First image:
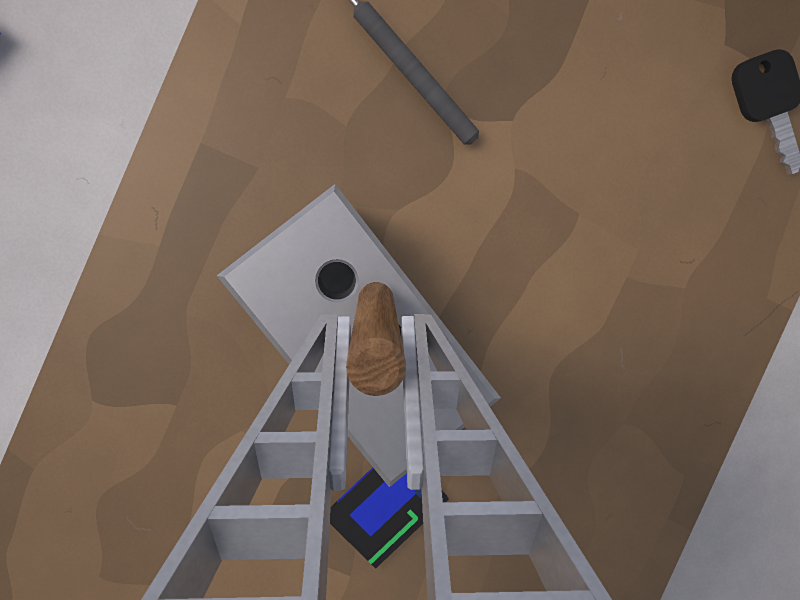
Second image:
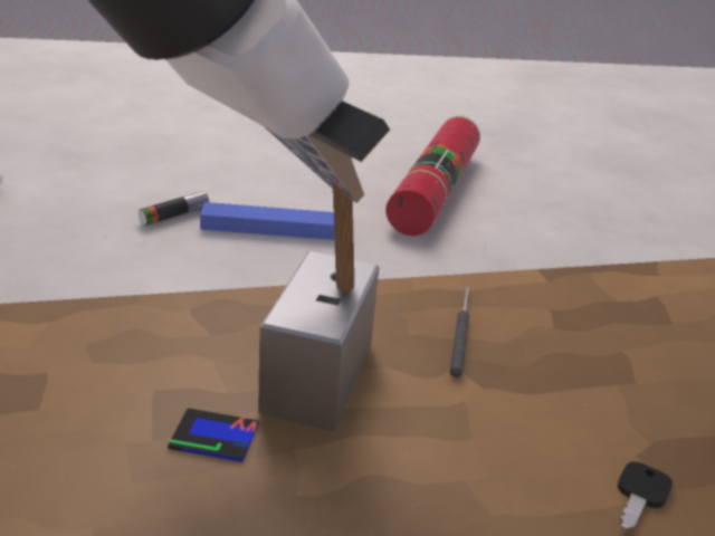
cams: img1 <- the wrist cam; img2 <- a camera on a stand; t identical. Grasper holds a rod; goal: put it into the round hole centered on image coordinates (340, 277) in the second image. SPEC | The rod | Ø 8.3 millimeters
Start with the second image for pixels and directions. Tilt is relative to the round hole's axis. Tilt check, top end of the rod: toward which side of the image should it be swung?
Right
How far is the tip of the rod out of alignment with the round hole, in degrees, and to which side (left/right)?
5 degrees, right
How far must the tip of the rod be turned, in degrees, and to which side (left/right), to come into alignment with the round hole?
5 degrees, left
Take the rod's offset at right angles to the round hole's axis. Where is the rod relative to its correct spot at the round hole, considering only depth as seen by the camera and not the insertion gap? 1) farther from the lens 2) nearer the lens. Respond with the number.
2
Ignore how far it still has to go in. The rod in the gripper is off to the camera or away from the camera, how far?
To the camera, 9.8 mm.
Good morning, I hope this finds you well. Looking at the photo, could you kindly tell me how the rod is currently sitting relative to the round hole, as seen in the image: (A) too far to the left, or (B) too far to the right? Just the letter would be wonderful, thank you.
B
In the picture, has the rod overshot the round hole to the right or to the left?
It has overshot to the right.
